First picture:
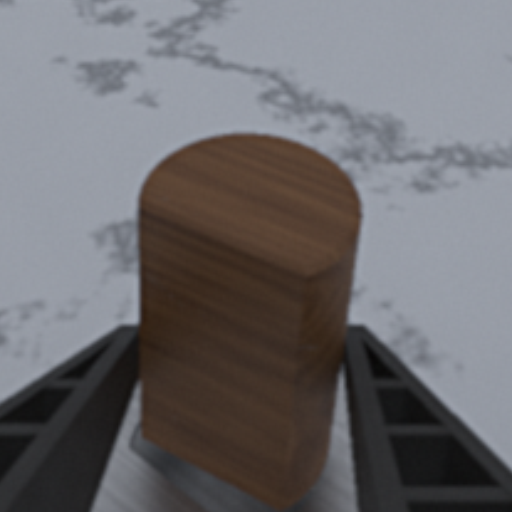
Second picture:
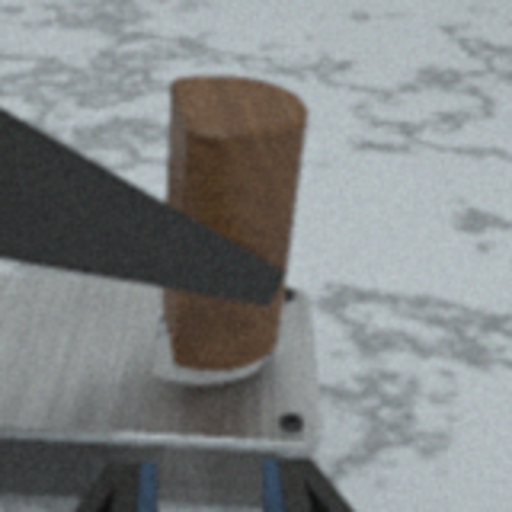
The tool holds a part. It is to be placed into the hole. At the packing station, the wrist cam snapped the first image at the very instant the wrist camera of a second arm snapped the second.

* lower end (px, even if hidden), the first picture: [236, 433]
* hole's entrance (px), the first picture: [223, 452]
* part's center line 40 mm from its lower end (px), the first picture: [249, 228]
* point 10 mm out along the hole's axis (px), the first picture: [222, 407]
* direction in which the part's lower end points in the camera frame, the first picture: [-0.07, 0.87, 0.50]
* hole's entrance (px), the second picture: [197, 345]
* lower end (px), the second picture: [207, 334]
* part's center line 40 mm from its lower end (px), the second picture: [223, 131]
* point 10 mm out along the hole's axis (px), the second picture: [199, 299]
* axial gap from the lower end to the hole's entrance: 3.0 mm
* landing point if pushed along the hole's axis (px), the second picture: [206, 347]
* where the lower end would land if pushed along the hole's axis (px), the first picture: [236, 446]
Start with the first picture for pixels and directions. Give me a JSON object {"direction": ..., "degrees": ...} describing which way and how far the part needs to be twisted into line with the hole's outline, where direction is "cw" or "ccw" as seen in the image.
{"direction": "cw", "degrees": 10}
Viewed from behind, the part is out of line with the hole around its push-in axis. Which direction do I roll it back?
Clockwise
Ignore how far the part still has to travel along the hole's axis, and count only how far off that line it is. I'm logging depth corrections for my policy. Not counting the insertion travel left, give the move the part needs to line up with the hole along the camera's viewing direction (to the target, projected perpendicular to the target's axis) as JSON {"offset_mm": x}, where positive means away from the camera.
{"offset_mm": -0.8}
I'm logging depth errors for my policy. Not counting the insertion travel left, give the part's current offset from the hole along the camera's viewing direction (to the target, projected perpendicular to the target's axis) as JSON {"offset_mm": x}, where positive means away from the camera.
{"offset_mm": 0.8}
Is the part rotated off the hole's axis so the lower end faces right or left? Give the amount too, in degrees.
left, 3°
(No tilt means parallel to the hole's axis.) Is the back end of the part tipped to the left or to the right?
right
